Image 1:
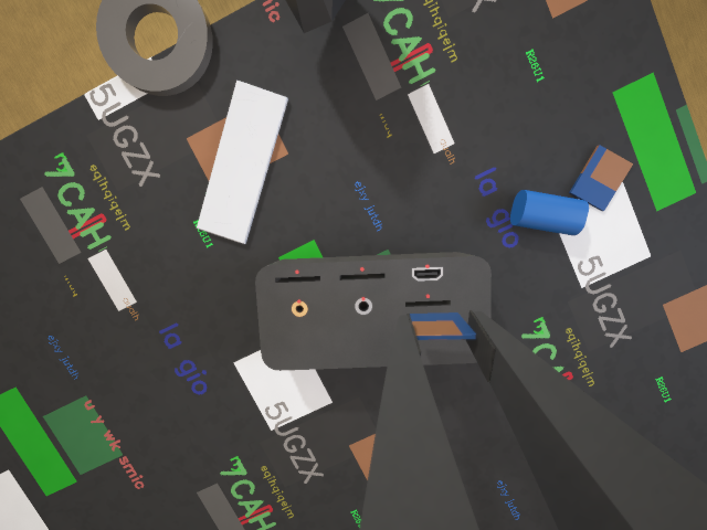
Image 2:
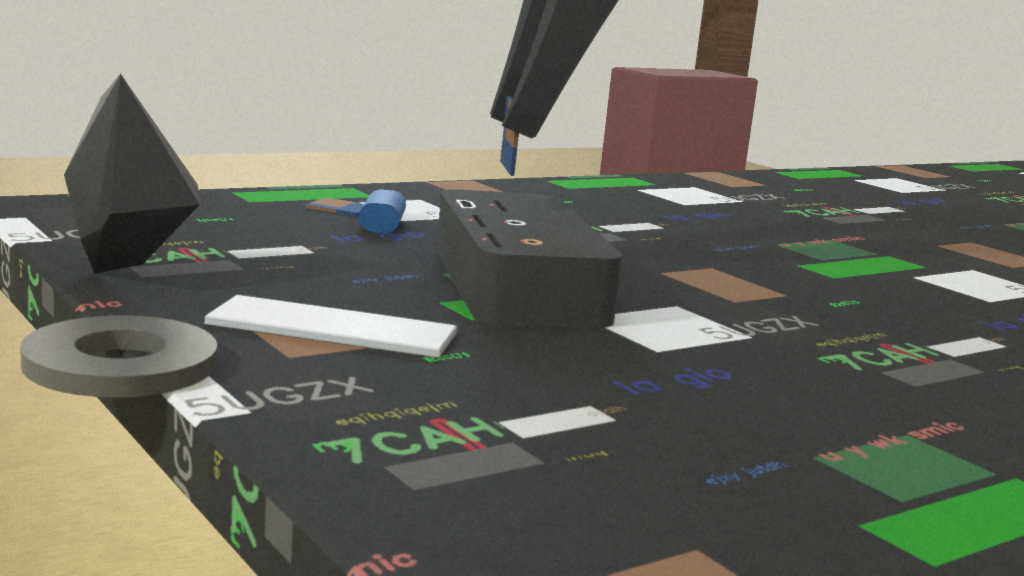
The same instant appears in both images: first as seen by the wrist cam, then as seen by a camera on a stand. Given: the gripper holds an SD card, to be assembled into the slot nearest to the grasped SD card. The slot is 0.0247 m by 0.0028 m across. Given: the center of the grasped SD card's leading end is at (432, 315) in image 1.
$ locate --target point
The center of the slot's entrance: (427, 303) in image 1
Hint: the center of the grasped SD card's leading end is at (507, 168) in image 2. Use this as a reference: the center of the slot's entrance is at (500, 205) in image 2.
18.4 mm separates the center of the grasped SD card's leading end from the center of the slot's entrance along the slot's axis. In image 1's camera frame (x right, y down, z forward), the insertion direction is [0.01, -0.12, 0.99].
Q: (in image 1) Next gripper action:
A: Swing the SD card's back end 5.5° right, pivoting on its leading end. Shift the SD card 1.8 mm right and 1.3 mm up in the image. Then push it straight in.
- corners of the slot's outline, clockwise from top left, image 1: (405, 302), (450, 300), (450, 305), (405, 307)
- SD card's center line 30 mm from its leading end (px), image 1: (443, 335)
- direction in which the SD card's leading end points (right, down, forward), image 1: [0.10, -0.12, 0.99]
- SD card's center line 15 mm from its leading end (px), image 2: (510, 137)
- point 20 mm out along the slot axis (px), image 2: (504, 164)
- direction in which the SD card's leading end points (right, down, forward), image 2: [-0.11, 0.93, 0.36]
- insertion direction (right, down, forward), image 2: [-0.09, 0.96, 0.27]
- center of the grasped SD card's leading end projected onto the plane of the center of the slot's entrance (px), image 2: (503, 206)
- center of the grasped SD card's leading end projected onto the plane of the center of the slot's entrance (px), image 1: (424, 305)
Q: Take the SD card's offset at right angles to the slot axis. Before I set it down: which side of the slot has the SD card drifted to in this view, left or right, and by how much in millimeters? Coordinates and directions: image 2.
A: Right, 1.5 millimeters
